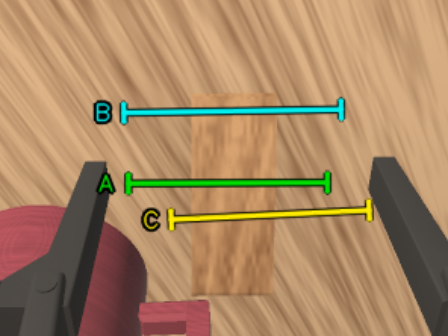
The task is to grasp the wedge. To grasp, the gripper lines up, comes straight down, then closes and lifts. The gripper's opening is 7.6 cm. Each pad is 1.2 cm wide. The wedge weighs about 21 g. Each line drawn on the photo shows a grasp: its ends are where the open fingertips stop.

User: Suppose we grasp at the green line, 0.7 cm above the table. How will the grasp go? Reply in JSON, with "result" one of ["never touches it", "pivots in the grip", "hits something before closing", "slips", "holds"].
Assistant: {"result": "holds"}
